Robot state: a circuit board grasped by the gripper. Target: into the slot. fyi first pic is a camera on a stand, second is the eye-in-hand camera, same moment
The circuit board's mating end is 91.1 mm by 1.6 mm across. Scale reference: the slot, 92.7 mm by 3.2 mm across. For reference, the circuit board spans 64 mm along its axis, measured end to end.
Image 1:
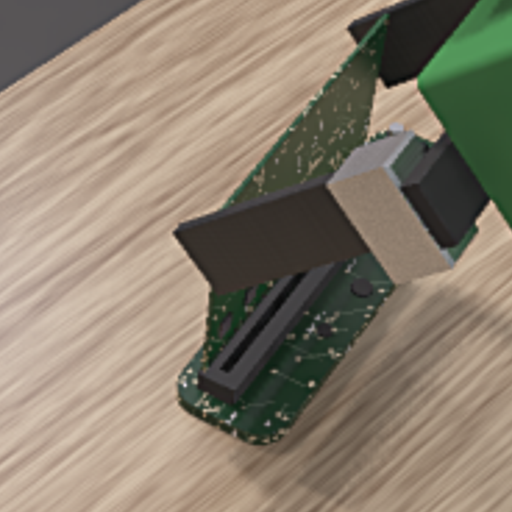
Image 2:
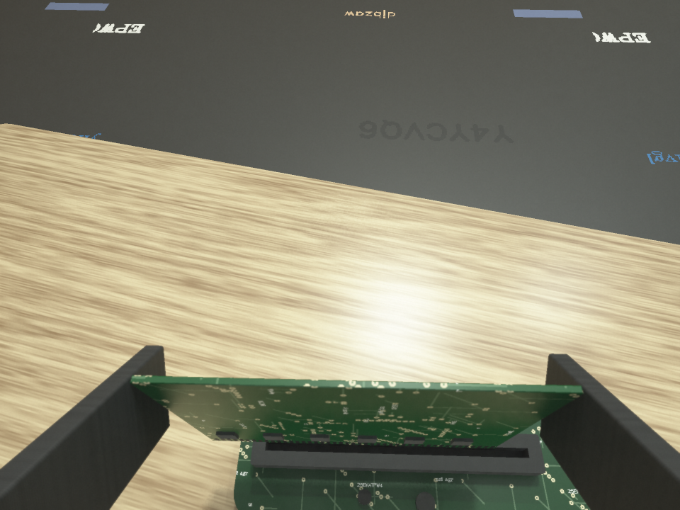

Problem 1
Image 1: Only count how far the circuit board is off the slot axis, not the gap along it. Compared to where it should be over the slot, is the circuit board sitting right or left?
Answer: left

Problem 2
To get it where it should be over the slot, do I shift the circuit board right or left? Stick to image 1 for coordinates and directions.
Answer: right

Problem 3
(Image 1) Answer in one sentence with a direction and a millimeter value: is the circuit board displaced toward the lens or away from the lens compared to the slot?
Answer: It is displaced 14.5 mm toward the lens.

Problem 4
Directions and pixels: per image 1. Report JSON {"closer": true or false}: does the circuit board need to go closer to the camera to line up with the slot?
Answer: {"closer": false}

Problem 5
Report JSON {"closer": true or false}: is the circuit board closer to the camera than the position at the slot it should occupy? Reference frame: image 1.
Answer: {"closer": true}
